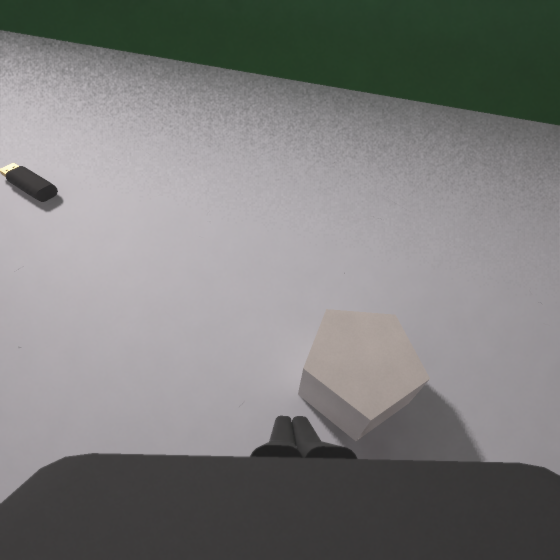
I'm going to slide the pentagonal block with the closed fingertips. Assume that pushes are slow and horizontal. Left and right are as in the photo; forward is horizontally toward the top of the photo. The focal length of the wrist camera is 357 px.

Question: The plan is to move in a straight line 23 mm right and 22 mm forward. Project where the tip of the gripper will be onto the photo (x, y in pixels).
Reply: (341, 381)

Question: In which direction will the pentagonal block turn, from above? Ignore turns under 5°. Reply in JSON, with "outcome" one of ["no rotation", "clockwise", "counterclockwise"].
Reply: {"outcome": "no rotation"}

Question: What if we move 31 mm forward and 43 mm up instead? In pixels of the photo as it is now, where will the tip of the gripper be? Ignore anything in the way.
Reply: (297, 307)
